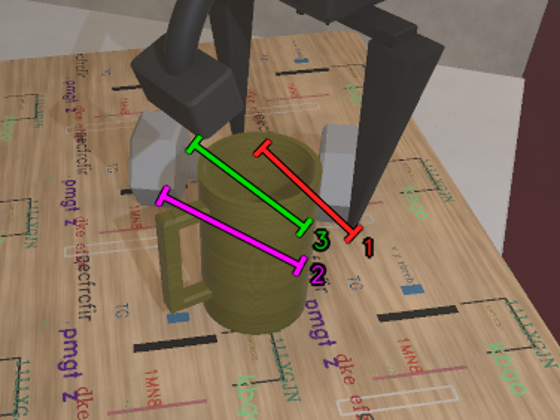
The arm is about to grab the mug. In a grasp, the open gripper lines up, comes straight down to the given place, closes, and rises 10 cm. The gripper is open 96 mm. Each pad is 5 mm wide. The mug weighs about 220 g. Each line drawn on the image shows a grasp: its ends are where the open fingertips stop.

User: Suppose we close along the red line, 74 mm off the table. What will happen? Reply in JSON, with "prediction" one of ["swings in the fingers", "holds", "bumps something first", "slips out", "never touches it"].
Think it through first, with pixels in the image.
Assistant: Open fingertips: [262, 148] and [353, 233]
Way in: clear.
The fingers overlap it by 30 mm from their tips.
They meet a corner or a slope.
That's too steep for friction to hold.
Answer: {"prediction": "slips out"}
